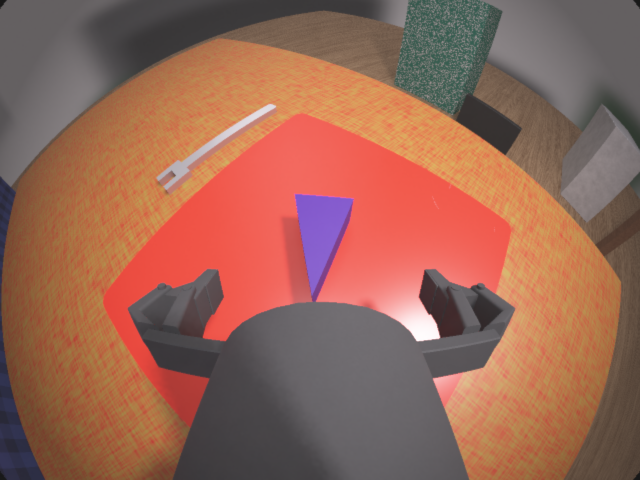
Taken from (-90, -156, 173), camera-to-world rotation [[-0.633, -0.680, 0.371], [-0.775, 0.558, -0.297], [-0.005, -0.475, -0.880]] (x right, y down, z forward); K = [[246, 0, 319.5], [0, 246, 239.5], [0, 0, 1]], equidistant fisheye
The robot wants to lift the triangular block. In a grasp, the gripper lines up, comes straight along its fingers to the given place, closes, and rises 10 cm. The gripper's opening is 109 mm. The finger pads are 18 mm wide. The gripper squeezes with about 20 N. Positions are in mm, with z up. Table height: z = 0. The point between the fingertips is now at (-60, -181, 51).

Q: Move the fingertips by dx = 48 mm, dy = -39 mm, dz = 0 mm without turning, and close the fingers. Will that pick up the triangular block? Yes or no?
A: No
